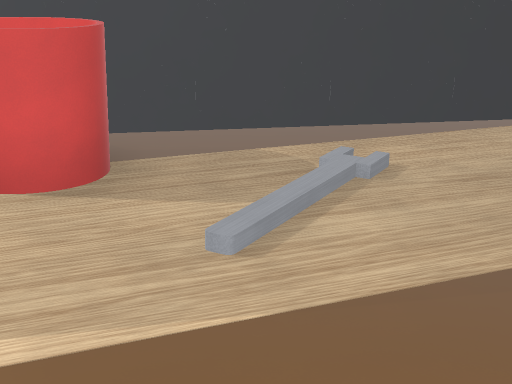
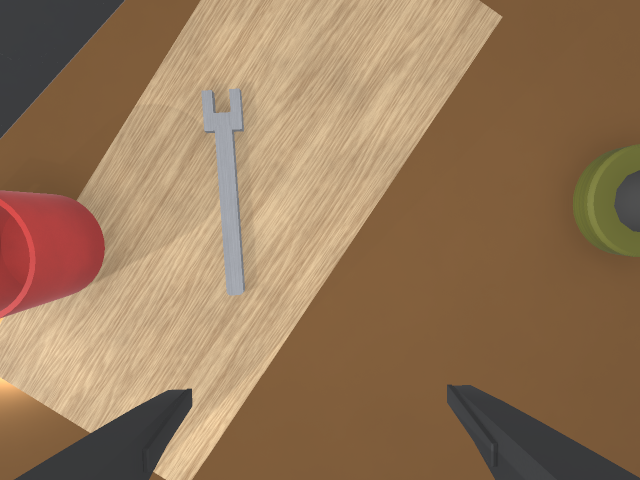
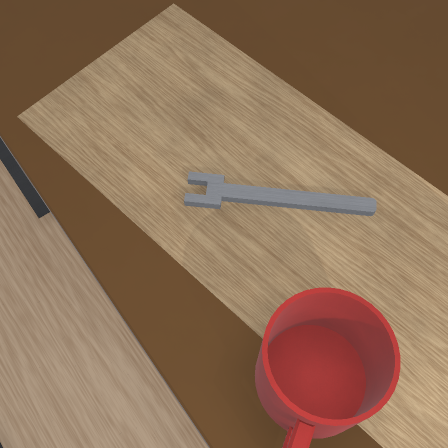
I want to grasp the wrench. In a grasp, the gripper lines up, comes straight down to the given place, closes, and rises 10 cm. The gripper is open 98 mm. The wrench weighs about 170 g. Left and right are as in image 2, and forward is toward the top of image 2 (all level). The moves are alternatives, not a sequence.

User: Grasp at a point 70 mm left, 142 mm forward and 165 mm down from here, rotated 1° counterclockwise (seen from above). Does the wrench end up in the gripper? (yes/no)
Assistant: no

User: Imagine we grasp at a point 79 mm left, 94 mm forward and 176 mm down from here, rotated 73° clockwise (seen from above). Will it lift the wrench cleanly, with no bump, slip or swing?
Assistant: No.

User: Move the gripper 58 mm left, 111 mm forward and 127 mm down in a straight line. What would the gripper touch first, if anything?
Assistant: Nothing

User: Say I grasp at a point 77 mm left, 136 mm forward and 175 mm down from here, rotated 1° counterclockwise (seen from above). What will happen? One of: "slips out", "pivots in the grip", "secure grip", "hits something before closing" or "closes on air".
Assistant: secure grip

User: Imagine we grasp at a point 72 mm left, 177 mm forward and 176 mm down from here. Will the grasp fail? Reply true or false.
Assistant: true

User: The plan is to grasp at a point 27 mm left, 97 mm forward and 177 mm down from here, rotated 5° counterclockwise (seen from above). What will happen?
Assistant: A finger hits the wrench on the way in.

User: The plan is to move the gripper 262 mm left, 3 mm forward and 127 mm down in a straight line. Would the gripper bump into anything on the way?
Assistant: Yes

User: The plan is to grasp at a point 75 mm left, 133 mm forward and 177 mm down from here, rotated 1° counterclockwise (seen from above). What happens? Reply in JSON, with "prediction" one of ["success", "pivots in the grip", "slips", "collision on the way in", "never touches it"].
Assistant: {"prediction": "success"}

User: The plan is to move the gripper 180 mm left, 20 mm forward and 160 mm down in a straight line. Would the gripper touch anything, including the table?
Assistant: Yes

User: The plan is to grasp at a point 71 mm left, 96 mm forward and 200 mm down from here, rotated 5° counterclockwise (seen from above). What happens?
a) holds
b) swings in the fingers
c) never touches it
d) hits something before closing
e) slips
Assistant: d
